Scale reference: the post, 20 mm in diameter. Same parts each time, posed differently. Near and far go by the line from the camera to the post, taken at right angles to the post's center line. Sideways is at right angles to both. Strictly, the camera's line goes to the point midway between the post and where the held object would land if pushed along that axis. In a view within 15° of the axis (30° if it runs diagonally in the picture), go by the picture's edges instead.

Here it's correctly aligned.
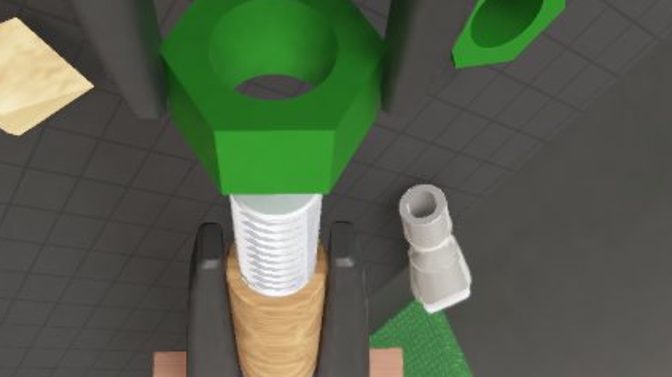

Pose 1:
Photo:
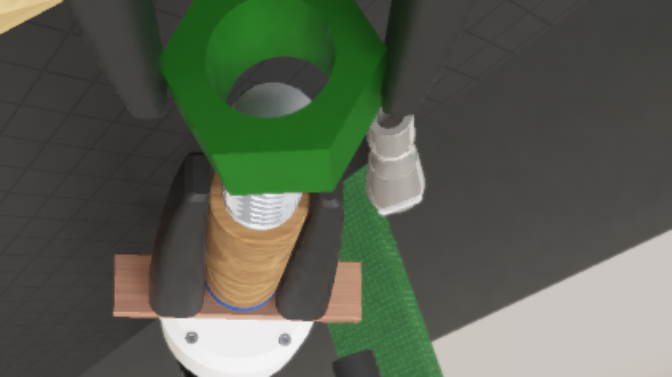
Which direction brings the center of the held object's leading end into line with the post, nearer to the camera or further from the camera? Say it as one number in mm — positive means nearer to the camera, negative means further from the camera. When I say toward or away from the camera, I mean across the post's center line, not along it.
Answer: -5.5

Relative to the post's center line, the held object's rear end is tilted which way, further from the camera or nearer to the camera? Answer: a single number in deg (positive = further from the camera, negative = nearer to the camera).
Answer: -3
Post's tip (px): (275, 124)

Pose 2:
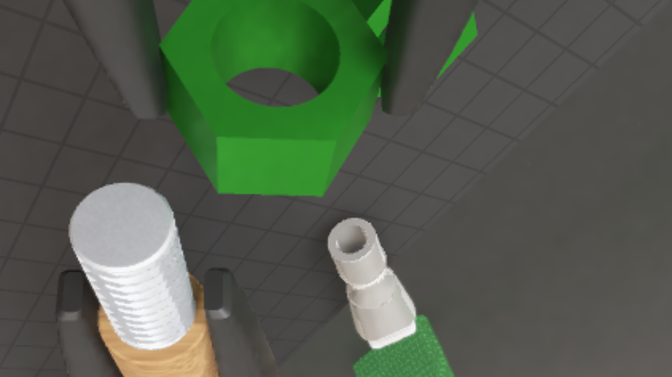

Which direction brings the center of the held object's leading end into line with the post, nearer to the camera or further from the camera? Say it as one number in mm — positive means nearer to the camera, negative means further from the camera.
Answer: +12.9

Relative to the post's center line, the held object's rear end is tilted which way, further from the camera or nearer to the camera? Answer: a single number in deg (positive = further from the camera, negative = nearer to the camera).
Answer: -6

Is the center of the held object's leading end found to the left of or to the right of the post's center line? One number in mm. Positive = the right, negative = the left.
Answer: +30.1
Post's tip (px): (120, 224)

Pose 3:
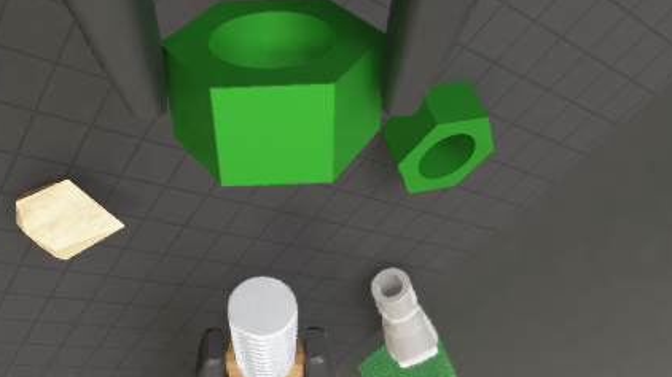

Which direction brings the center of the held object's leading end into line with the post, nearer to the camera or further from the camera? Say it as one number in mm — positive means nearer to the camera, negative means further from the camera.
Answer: -2.6

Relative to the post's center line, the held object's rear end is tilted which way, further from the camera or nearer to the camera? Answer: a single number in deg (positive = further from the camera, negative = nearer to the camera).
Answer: +21

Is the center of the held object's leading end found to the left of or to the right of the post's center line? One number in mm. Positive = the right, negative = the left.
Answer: +4.5
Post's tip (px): (262, 305)

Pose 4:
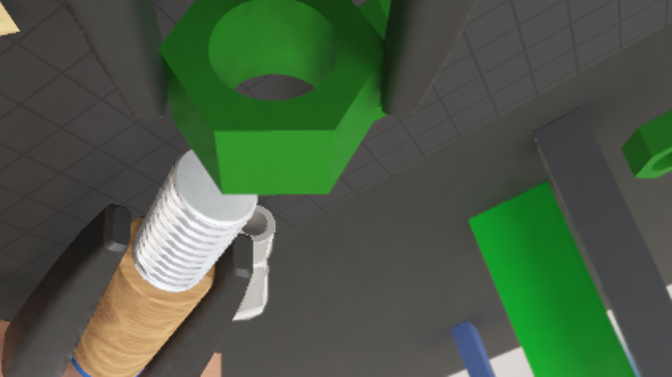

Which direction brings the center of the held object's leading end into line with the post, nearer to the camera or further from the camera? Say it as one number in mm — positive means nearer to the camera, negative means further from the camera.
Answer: -1.7

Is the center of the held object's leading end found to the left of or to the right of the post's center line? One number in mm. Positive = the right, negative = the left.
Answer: +2.3
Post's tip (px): (217, 183)
